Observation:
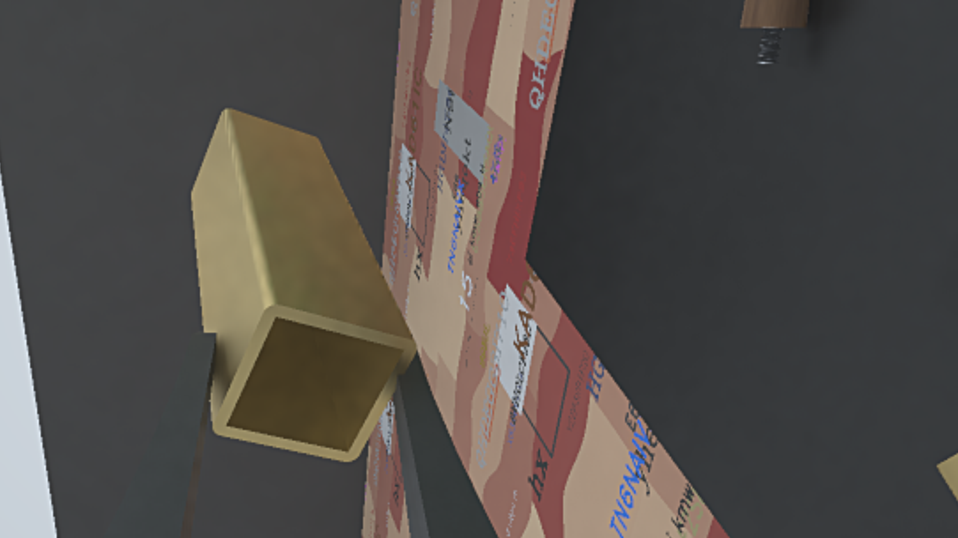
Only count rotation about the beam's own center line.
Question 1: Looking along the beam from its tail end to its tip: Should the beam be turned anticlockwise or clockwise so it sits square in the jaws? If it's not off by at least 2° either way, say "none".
anticlockwise
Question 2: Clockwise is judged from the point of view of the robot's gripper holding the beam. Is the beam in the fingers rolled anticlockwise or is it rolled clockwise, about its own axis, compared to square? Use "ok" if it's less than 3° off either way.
clockwise
